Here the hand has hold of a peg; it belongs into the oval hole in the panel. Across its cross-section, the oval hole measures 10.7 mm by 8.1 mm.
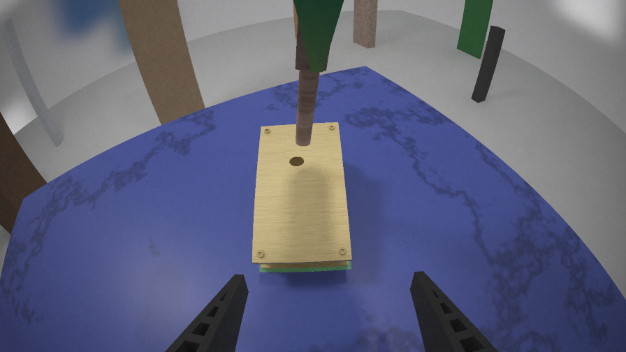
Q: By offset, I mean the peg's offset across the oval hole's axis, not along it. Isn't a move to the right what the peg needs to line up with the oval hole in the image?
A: No
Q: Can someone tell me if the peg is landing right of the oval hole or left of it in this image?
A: It's landing right of it.
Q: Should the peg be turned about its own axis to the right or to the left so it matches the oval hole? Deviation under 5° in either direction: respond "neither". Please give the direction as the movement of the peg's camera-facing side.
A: neither
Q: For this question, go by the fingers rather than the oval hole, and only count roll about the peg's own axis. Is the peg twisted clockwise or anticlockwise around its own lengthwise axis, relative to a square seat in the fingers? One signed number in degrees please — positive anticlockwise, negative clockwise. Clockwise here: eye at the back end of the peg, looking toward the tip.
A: -0.1
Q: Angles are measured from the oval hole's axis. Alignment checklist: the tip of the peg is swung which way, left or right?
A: left
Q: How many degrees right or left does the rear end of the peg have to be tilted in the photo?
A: 7.0° left.
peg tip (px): (302, 142)
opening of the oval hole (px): (296, 161)
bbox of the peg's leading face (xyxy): [295, 137, 310, 146]
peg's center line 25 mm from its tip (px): (305, 115)
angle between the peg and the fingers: 5.3°
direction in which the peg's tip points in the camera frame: [-0.11, 0.48, 0.87]
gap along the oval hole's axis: 23 mm
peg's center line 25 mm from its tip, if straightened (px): (299, 116)
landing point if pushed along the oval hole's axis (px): (305, 160)
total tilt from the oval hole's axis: 7.0°
